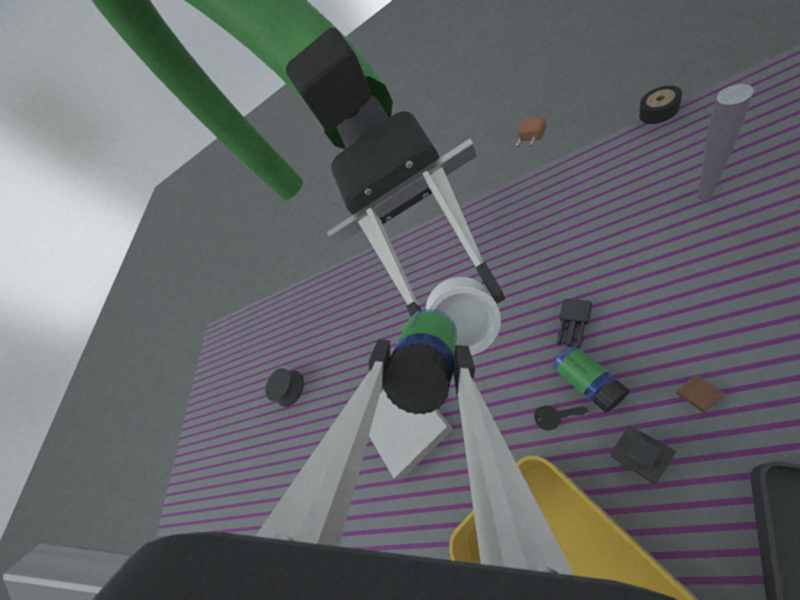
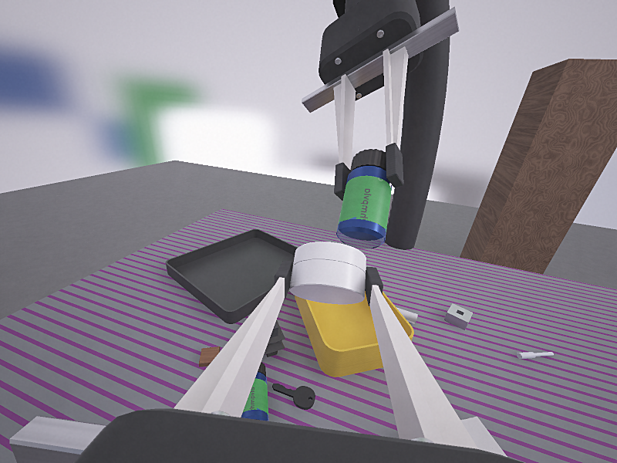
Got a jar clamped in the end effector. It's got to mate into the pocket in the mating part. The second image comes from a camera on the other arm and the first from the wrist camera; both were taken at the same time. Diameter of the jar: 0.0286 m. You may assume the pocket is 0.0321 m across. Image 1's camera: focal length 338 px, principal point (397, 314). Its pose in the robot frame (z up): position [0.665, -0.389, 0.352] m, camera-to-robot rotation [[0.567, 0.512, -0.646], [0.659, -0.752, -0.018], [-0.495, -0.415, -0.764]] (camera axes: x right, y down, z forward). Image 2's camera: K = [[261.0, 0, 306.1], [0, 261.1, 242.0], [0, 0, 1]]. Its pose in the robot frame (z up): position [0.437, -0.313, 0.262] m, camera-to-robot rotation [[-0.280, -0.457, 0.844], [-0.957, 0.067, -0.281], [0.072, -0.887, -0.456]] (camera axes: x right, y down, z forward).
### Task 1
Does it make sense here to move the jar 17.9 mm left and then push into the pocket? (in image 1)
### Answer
Not yet. That move goes the wrong way. Tilt the jar's back end 6° right, pivoting on its leading end. Move the jar 17.9 mm right. Then slide it straight in.
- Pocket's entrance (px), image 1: (462, 323)
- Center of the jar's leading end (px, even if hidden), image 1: (431, 331)
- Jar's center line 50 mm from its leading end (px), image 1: (417, 377)
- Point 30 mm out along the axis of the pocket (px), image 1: (467, 345)
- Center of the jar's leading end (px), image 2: (359, 240)
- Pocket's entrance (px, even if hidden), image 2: (330, 256)
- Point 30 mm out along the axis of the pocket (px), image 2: (334, 214)
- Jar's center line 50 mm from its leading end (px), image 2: (371, 171)
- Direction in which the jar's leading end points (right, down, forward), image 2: [-0.22, 0.91, -0.35]
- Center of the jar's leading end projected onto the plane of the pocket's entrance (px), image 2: (358, 254)
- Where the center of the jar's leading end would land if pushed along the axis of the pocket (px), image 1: (431, 325)
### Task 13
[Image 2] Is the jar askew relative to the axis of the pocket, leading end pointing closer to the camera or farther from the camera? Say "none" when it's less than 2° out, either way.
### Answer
Farther
